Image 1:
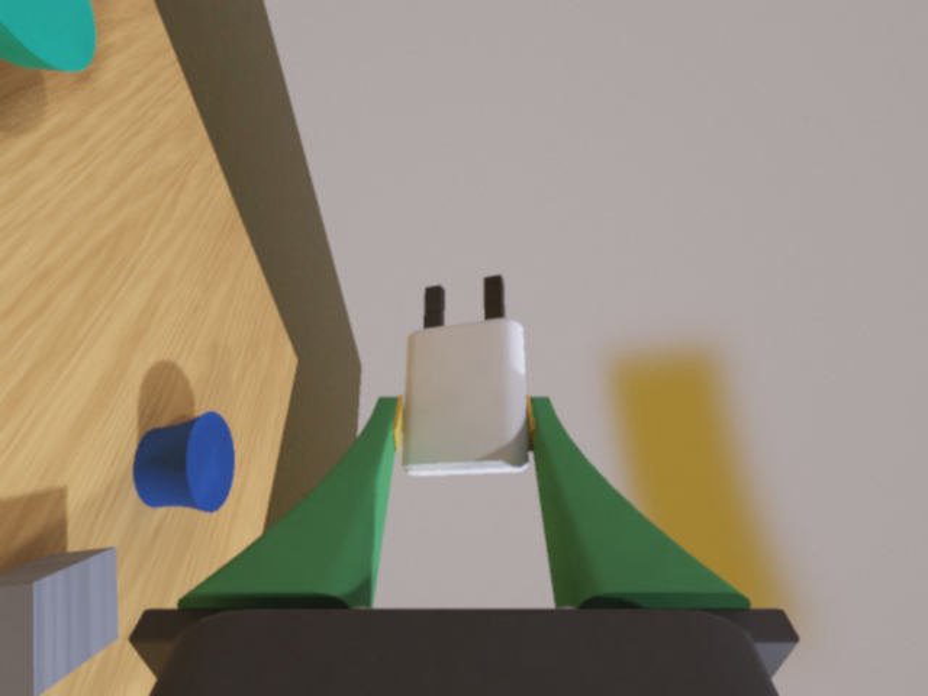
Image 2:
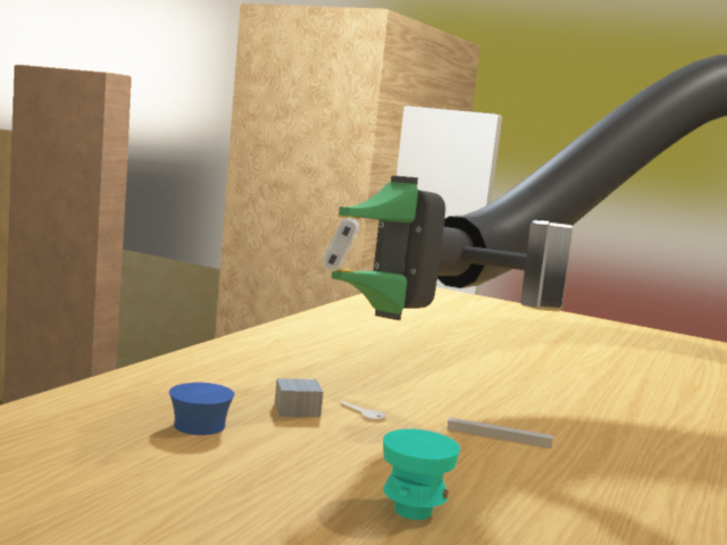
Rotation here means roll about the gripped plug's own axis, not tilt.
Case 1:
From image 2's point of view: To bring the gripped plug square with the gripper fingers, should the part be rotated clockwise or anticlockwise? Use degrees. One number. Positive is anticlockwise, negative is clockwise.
19
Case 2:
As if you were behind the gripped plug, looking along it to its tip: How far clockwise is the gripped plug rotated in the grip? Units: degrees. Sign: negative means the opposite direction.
-19
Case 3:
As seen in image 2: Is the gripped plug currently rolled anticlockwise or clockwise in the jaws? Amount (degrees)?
19 deg clockwise
